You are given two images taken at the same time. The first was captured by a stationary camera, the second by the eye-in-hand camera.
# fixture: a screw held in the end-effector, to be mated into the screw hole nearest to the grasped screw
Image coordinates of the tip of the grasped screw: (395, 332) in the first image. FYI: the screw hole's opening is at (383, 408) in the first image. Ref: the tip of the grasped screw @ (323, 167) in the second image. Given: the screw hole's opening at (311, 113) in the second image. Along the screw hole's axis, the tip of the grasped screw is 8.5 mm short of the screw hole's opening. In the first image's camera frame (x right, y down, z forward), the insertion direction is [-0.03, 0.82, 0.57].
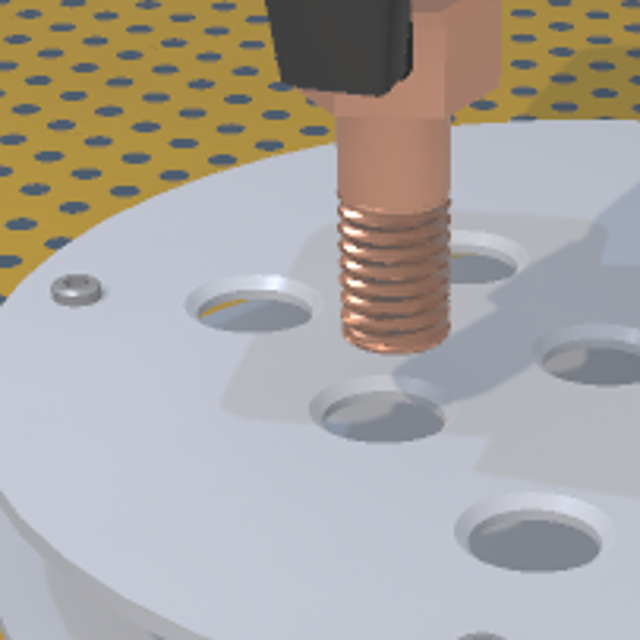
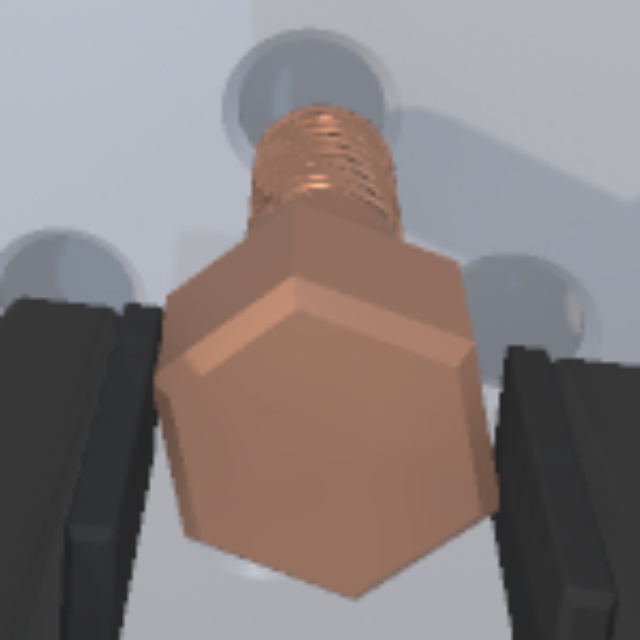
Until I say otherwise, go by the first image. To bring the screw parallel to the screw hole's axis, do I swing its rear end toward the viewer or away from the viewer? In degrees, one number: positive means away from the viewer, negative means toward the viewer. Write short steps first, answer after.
Tip at (395, 332)
20 mm back along its center line: (393, 152)
If it were straight, that would be at (393, 152)
The difference has a component of 0.0 px away from the viewer
At about 3.62 px/mm, that's 0.0 / 3.62 = 0.0 mm
Its rear end leans asin(0.0 / 20) = 0° that way
=> 0
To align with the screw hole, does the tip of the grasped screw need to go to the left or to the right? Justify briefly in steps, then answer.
Tip at (395, 332), screw hole at (383, 408)
Gap along the axis ≈ 8.5 mm
Pushed straight in, it lands at (396, 405)
Its miss has a component of 12.4 px to the right
Scale that way ≈ 9.24 px/mm
Offset = 12.4 / 9.24 = 1.3 mm
=> left
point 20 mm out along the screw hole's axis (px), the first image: (381, 234)
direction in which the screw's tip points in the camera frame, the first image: [-0.03, 0.82, 0.57]
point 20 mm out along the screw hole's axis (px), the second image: (309, 220)
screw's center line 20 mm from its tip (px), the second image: (324, 294)
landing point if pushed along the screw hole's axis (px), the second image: (323, 125)
